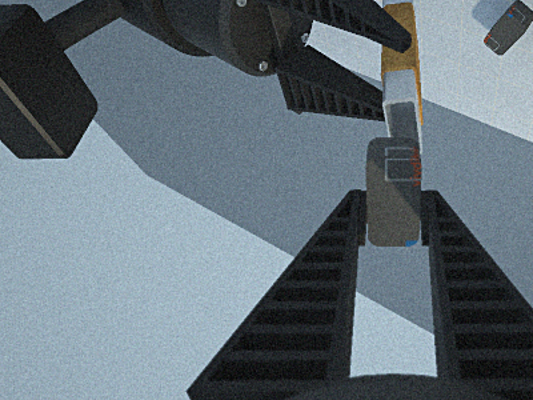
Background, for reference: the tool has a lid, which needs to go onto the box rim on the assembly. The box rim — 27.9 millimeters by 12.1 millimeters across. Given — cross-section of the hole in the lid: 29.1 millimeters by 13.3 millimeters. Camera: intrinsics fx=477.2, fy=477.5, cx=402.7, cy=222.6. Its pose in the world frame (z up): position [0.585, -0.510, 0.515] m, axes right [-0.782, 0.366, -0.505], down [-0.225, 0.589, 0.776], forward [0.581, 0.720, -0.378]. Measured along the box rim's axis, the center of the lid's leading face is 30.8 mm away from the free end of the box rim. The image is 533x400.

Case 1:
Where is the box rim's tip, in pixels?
[403, 129]
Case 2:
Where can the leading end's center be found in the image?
[393, 182]
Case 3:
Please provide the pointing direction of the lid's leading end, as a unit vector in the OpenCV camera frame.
[-0.02, -0.55, 0.83]
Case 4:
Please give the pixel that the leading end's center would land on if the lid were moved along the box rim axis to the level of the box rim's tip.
[393, 122]
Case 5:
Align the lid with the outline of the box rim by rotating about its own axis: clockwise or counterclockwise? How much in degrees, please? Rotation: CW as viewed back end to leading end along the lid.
8° counterclockwise
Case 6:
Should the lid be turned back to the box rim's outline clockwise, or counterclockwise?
counterclockwise
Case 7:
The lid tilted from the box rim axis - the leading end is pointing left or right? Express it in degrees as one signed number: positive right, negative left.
-1
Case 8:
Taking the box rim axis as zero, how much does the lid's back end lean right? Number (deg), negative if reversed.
1
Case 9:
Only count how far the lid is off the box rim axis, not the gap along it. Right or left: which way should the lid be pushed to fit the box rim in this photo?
It should be pushed to the right.
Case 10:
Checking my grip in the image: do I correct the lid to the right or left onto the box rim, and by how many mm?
Right, 3.7 mm
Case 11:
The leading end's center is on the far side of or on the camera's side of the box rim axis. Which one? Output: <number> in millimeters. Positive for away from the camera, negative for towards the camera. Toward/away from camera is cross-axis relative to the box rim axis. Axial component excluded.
-3.2
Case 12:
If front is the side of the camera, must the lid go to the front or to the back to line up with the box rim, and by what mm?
To the back, 3.2 mm.
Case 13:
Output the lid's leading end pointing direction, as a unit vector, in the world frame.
[0.63, 0.27, -0.73]
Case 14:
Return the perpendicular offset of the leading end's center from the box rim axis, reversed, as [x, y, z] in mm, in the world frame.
[-1.9, 4.3, -1.2]
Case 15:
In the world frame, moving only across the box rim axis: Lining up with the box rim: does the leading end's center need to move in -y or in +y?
+y
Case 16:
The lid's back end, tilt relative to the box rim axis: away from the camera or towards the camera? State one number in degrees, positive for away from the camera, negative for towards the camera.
-17
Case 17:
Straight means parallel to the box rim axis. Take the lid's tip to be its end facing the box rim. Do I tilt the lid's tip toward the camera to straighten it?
Yes.
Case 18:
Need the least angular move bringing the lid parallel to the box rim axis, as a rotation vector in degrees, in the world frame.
[-13, 7, -9]
